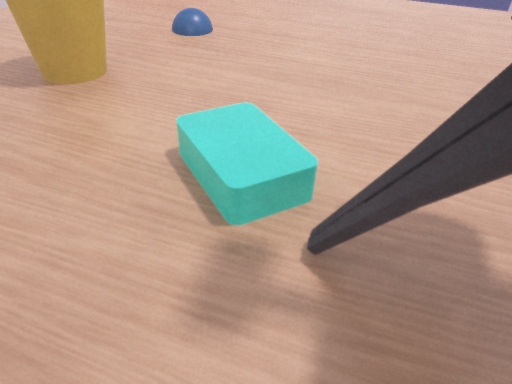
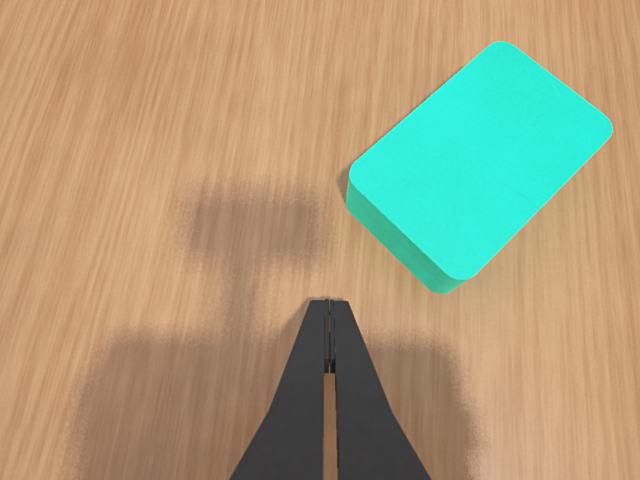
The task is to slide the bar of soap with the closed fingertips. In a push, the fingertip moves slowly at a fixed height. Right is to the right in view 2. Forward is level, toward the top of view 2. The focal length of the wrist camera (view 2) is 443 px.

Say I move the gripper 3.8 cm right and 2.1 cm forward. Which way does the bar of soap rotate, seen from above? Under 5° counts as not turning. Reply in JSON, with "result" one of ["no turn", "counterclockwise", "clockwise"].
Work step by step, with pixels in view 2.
The push goes from (329, 305) to (440, 243).
In view 2, it goes mostly right.
The center of mass is at (471, 166). Projected to the push's height, it's at (465, 174).
The push's line passes below the center of mass.
Pushing right, below the center of mass, turns it counterclockwise.
Answer: {"result": "counterclockwise"}
